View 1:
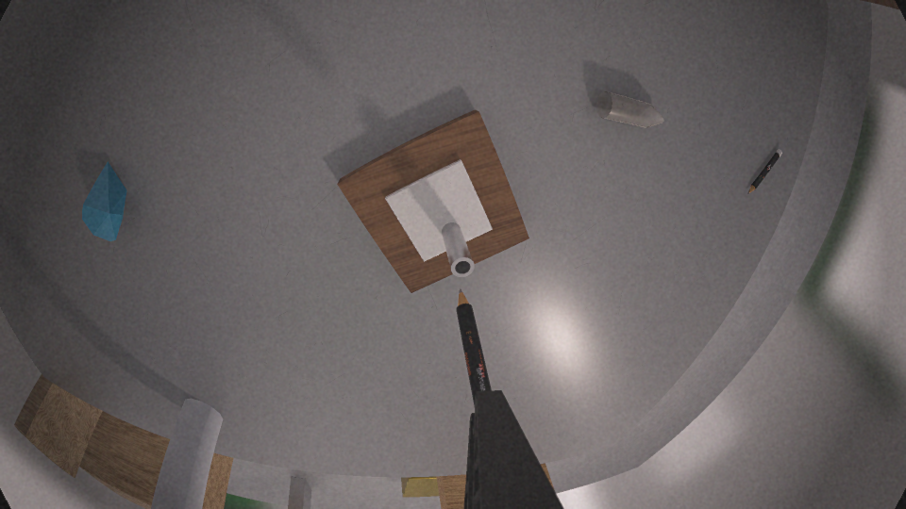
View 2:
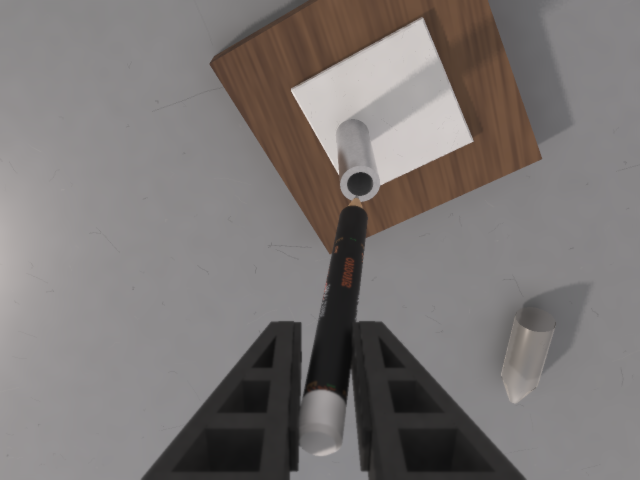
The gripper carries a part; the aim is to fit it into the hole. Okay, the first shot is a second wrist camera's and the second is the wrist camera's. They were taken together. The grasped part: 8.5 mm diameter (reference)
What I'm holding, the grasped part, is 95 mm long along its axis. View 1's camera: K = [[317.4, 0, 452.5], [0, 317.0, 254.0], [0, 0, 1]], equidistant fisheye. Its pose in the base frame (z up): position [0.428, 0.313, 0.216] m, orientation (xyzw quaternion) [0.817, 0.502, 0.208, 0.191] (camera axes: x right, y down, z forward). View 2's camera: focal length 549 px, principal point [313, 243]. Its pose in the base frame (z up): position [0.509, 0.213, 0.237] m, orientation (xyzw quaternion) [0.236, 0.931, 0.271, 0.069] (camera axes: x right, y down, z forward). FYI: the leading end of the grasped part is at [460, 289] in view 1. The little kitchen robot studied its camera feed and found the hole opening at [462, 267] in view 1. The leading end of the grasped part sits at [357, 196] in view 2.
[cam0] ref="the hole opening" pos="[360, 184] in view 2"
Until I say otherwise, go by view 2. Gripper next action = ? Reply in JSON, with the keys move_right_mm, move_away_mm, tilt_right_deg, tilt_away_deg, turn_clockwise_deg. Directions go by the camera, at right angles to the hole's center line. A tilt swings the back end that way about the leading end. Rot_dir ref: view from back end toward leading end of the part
{"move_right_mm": 1.7, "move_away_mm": 4.7, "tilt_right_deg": 8, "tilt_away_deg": 2, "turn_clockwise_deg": 0}
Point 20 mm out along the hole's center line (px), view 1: [469, 288]
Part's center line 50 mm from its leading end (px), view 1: [476, 368]
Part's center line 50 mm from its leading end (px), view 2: [342, 289]
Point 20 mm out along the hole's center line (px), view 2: [364, 211]
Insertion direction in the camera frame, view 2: [0.00, -0.54, 0.84]
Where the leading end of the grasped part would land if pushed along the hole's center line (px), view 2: [353, 172]
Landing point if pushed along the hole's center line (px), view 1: [455, 271]

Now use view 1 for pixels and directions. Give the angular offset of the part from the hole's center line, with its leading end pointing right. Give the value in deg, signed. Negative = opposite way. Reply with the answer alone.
3

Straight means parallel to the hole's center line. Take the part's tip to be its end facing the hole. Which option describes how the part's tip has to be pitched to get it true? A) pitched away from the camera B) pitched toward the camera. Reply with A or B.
A

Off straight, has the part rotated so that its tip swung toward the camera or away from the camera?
Toward the camera
